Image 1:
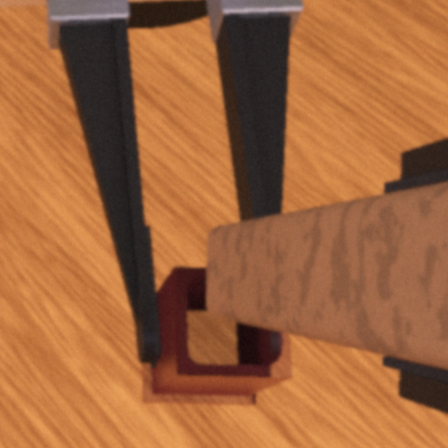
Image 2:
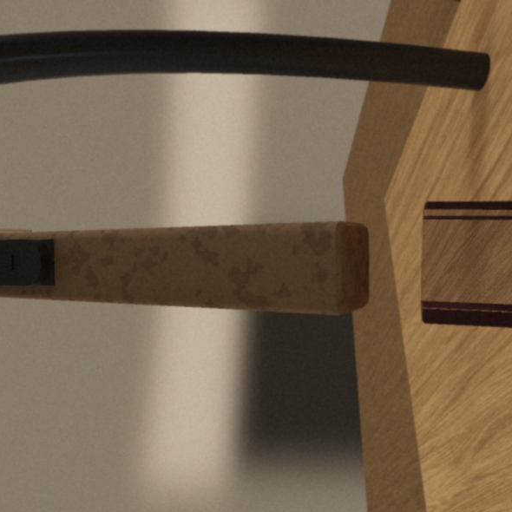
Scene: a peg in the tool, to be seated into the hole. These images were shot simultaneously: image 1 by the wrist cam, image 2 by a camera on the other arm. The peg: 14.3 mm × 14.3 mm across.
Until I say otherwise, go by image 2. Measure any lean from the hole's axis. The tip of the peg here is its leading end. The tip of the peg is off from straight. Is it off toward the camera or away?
toward
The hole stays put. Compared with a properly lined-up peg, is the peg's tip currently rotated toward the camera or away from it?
The tip is rotated 13° toward the camera.
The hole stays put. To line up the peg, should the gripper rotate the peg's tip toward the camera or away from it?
Rotate the tip 13° away from the camera.
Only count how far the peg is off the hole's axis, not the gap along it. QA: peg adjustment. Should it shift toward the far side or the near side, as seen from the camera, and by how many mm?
Far side, 5.7 mm
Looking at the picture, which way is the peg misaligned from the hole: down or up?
Down
